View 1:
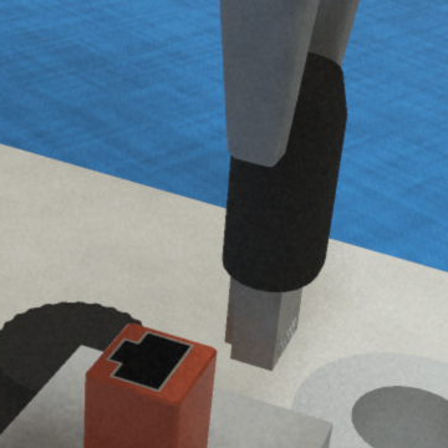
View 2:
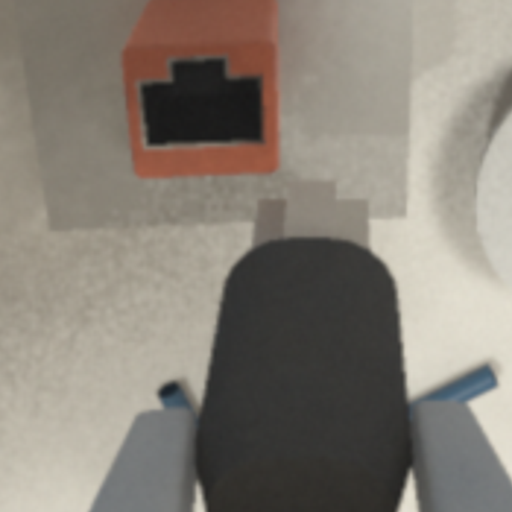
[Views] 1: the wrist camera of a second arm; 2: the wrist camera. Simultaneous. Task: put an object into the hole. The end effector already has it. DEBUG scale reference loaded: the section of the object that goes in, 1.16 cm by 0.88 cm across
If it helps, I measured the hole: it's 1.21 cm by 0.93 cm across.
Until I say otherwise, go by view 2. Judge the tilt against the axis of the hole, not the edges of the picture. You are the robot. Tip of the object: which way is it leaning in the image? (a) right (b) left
a
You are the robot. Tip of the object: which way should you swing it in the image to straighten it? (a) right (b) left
b
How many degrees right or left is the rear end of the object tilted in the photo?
2.7° left.
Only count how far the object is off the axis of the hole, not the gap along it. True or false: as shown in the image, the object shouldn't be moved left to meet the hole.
False
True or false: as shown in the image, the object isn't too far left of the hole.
True
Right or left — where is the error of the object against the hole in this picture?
Right
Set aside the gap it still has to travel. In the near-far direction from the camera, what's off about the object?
It's too far from the camera.
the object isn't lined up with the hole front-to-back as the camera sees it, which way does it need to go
forward, toward the camera
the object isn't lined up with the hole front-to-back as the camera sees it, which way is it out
back, away from the camera
